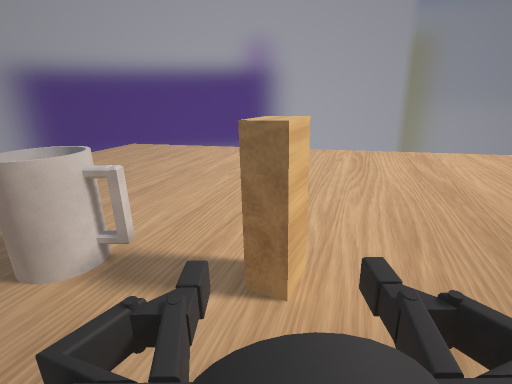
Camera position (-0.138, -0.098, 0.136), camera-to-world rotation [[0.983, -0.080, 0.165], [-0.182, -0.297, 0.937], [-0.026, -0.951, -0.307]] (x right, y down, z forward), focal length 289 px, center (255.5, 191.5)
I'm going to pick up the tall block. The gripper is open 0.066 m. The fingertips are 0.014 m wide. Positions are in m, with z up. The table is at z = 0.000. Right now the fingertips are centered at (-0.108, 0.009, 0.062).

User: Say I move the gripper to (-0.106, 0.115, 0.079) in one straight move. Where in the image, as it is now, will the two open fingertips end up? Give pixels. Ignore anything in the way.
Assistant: (205, 178) and (291, 176)

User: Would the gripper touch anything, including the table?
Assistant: Yes.
